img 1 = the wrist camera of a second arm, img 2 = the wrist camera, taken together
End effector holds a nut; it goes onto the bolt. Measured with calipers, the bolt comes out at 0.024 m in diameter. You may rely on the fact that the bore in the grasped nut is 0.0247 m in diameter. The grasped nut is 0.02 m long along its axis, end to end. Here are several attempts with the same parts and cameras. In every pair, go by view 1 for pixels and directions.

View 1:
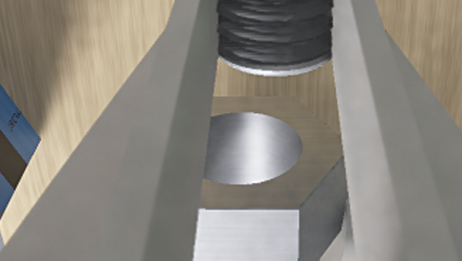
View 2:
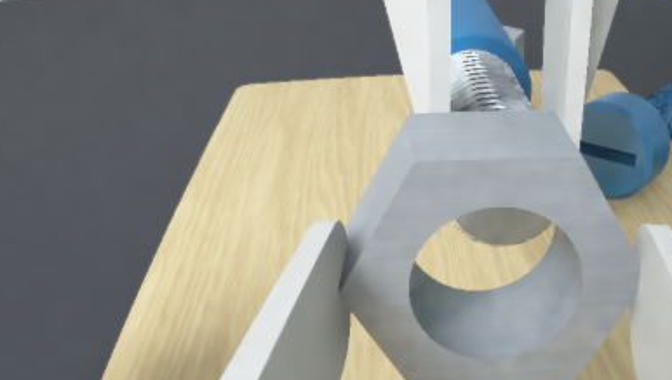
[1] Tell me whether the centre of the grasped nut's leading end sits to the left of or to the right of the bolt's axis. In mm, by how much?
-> 7 mm left
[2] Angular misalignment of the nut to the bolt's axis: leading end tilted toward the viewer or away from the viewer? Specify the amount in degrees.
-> 0 deg
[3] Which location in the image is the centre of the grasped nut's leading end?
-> (239, 145)
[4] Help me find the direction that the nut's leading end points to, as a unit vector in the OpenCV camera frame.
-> [0.00, -0.93, -0.37]
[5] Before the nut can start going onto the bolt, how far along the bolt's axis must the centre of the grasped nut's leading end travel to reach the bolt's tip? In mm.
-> 20 mm

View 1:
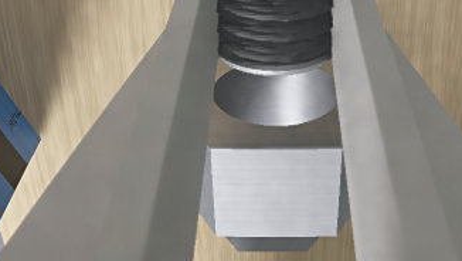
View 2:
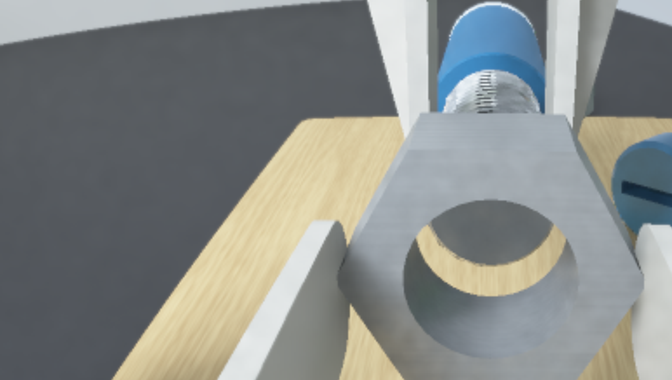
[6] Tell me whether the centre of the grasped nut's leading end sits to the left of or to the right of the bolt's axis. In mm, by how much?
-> 0 mm
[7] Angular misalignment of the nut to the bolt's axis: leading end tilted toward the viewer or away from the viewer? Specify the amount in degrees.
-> 0 deg
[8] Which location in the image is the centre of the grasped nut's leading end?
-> (276, 90)
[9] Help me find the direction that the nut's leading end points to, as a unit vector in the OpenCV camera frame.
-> [0.00, -0.93, -0.37]
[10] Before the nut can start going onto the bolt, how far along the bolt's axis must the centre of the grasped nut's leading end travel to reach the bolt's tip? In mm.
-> 9 mm

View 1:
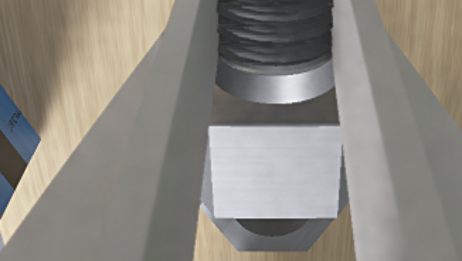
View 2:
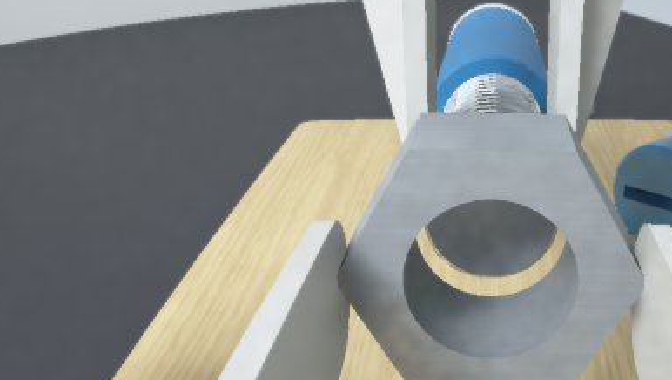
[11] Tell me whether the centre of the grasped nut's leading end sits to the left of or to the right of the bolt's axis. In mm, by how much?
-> 0 mm
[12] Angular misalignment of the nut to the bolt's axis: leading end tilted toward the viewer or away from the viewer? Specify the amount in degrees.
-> 0 deg
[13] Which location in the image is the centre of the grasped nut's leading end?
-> (275, 69)
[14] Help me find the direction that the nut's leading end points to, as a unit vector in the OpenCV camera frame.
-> [0.00, -0.93, -0.37]
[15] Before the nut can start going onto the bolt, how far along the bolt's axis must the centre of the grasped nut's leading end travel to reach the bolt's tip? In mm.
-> 5 mm

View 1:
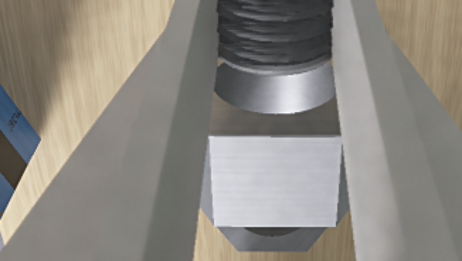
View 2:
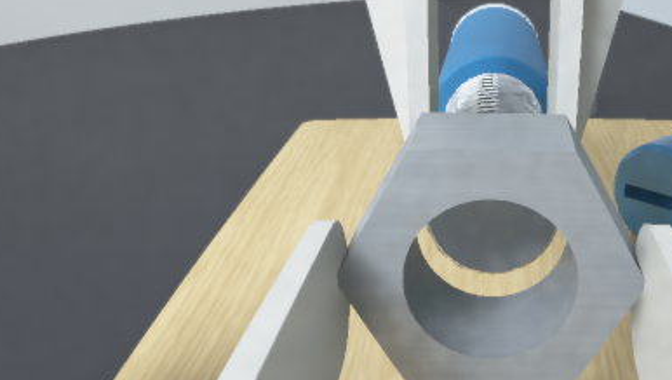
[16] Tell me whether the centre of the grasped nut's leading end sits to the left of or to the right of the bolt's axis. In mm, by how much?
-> 0 mm
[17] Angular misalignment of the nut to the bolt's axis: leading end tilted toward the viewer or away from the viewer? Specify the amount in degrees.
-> 0 deg
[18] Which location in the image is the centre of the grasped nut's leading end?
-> (275, 79)
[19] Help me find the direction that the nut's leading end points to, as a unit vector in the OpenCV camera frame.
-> [0.01, -0.93, -0.37]
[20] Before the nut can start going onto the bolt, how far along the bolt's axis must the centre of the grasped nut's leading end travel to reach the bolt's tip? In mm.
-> 7 mm

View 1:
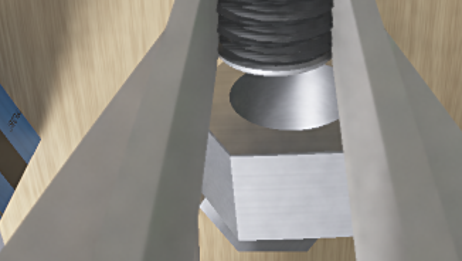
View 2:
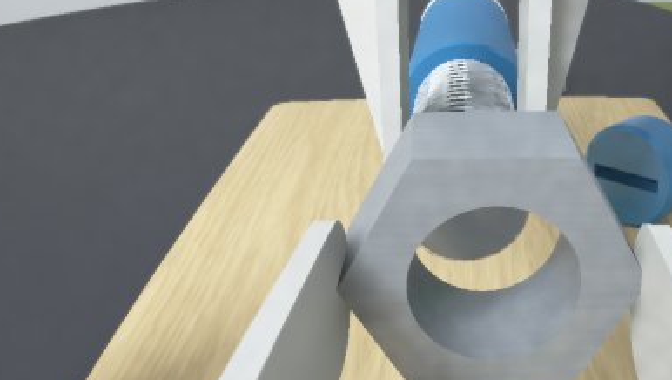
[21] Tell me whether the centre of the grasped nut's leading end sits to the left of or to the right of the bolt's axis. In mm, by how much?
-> 3 mm right
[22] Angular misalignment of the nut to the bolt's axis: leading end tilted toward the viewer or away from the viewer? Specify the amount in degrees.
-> 2 deg toward
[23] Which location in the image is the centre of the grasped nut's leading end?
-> (293, 92)
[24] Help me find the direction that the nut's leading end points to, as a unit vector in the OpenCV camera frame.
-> [-0.04, -0.91, -0.41]
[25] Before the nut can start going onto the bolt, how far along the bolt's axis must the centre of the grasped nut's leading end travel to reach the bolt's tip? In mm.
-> 10 mm

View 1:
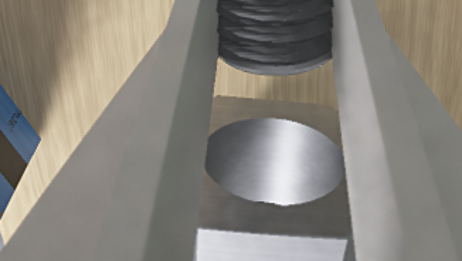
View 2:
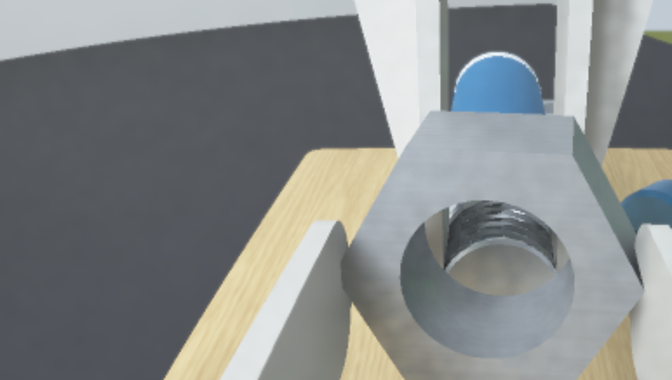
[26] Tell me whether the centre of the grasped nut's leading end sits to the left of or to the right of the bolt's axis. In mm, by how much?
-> 0 mm
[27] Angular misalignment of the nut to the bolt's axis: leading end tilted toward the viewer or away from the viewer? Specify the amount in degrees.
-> 0 deg
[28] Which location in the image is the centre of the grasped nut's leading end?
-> (273, 157)
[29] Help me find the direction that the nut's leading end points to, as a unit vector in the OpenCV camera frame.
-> [0.10, -0.92, -0.38]
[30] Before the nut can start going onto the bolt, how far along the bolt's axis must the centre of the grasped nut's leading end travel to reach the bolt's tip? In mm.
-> 12 mm
